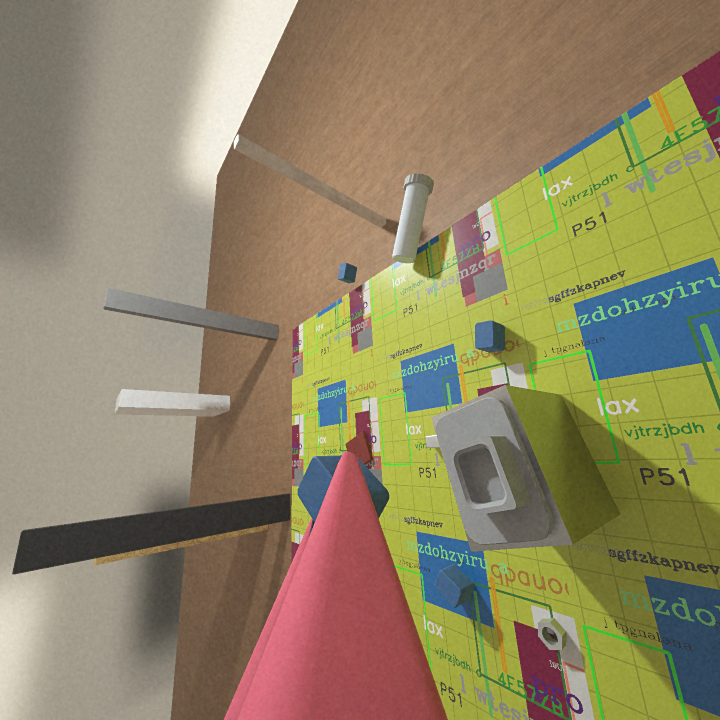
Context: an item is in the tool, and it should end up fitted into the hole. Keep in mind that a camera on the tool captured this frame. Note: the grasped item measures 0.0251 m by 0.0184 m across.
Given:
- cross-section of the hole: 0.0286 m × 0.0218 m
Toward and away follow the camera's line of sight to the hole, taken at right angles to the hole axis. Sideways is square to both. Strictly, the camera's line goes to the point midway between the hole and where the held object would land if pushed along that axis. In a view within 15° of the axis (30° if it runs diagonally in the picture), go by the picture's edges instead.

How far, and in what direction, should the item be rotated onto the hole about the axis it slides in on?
38 degrees clockwise
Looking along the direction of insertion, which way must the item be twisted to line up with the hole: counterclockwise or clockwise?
clockwise
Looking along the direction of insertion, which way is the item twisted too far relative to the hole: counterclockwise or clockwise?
counterclockwise
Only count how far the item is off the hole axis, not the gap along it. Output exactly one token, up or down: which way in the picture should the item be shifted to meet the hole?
down
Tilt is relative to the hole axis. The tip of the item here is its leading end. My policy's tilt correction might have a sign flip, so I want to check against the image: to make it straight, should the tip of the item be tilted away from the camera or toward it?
The tip should be tilted toward the camera.
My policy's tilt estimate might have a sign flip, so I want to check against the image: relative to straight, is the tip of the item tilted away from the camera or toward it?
The tip is tilted away from the camera.
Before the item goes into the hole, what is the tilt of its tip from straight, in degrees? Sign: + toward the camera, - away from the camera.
-6°
